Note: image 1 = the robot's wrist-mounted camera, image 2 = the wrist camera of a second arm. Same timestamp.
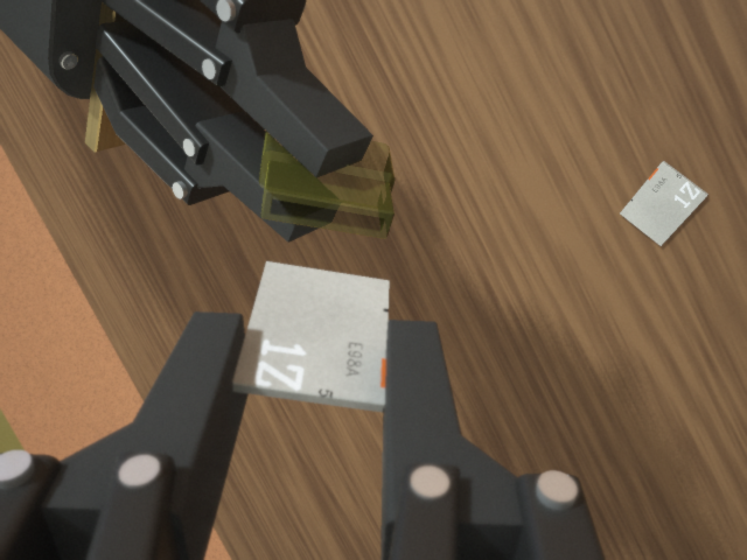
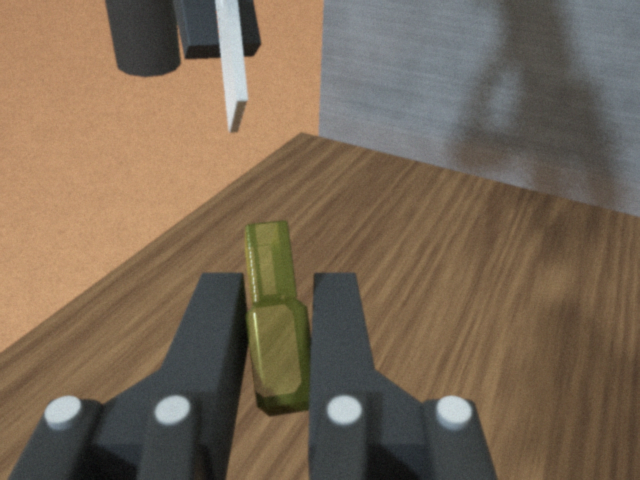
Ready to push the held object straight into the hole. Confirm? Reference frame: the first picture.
No. Swing the held object's rear end 6 degrees to the right, pivoting on its leading end. Roll it 4 degrees clockwise, as seen from its rear end. Shift the held object 2.7 mm further from the camera. Then slide it straight in.
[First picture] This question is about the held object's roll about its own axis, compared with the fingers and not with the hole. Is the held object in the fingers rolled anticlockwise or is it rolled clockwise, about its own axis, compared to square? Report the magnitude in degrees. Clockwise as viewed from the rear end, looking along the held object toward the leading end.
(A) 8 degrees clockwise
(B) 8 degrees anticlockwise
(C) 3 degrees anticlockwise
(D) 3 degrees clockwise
A
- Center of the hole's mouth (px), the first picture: [328, 216]
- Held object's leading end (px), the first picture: [327, 274]
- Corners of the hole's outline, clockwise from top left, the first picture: [272, 198], [385, 218], [381, 232], [269, 213]
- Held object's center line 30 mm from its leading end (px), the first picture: [310, 388]
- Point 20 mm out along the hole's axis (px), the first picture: [329, 270]
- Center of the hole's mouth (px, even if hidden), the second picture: [263, 235]
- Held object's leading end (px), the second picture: [237, 118]
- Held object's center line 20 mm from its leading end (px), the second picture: [227, 23]
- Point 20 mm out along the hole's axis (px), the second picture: [252, 140]
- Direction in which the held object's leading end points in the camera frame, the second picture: [0.11, 0.99, -0.03]
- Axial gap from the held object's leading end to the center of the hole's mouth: 24.7 mm
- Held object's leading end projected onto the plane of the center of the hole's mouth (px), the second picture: [251, 236]
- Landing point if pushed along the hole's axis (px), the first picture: [326, 206]
